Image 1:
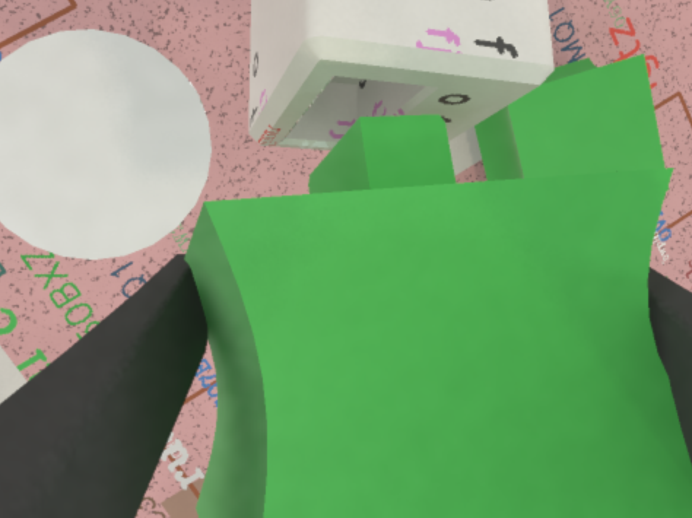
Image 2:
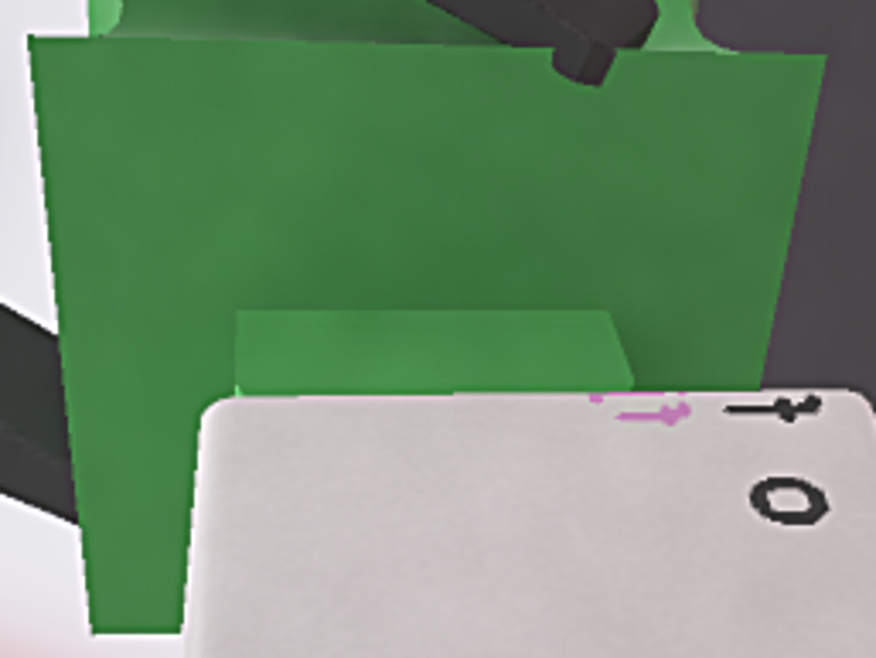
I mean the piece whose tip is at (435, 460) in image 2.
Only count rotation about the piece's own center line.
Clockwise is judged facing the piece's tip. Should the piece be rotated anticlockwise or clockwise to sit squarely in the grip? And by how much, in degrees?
17 deg clockwise
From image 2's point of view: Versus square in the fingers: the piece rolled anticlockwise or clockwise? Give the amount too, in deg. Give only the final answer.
17 deg anticlockwise
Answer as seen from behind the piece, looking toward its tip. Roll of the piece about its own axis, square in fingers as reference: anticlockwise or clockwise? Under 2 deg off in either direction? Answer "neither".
clockwise
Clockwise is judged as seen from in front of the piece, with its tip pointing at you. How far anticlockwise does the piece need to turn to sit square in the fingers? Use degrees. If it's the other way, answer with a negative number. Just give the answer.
-17
